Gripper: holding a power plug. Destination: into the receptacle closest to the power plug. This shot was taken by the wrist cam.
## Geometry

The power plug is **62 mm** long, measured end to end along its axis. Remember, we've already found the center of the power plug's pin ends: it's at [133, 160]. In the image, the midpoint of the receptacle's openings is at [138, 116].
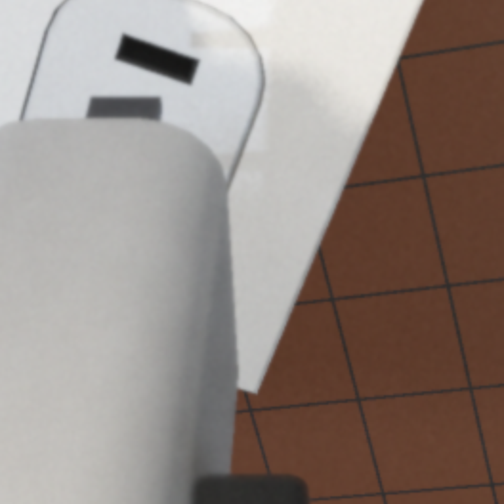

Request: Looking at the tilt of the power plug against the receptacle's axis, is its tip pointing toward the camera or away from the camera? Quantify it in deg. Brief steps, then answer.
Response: Tip at [133, 160]
30 mm back along its center line: [89, 374]
If it were straight, that would be at [80, 342]
The difference has a component of 30.3 px away from the camera
At about 10.62 px/mm, that's 30.3 / 10.62 = 2.9 mm
Its rear end leans asin(2.9 / 30) = 6° that way, so its tip points toward the camera
=> Toward, 6°
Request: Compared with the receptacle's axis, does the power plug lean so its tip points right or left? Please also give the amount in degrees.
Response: Left, 3°
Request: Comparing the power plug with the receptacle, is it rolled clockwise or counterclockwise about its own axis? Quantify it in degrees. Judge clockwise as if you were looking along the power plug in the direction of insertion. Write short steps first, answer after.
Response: Across its tip, its midline runs from [99, 160] to [167, 160]
Matched to the receptacle, that would run from [100, 150] to [166, 170]
So it's rolled about 21° counterclockwise
=> Counterclockwise, 21°
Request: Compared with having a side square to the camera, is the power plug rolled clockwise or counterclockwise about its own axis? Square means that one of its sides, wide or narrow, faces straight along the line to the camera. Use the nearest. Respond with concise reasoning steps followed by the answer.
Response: Across its tip, its midline runs from [99, 160] to [167, 160]
Square to the camera, that would run from [99, 153] to [167, 167]
So it's rolled about 15° counterclockwise
=> Counterclockwise
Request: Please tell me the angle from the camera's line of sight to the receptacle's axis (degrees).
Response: 27°
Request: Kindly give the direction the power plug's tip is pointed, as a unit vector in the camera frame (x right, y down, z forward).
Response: [0.00, -0.61, 0.79]
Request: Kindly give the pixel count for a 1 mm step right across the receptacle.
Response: 10.4
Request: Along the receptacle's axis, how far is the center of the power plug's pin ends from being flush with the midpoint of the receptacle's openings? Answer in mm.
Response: 8.9 mm
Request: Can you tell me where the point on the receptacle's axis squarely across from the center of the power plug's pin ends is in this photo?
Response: [125, 157]
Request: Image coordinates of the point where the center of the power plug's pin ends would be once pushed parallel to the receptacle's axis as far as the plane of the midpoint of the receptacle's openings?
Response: [145, 118]
